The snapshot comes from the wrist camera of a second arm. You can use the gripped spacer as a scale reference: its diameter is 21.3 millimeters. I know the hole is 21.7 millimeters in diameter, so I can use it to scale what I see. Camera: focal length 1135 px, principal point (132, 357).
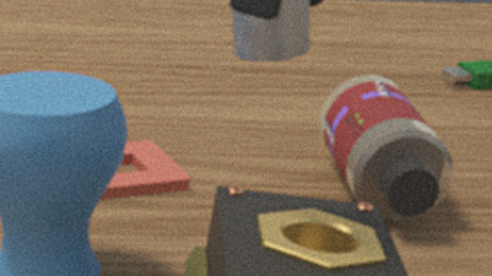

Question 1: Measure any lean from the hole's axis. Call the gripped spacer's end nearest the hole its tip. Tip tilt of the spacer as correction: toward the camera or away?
As correction, the tip should be tilted 4° toward the camera.
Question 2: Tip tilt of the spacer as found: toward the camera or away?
As found, the tip is tilted 4° away from the camera.
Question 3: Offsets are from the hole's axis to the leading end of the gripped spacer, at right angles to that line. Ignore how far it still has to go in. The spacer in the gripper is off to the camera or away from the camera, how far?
Away from the camera, 19.2 mm.
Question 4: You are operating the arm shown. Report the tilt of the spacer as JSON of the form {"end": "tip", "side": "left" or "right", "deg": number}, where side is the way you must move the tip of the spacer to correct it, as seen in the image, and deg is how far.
{"end": "tip", "side": "left", "deg": 12}
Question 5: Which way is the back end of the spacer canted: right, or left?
It's canted left.
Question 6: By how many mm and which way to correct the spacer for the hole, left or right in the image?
24.0 mm right
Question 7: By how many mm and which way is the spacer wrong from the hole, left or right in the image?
24.0 mm left
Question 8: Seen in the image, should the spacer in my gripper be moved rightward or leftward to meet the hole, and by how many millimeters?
Rightward, 24.0 mm
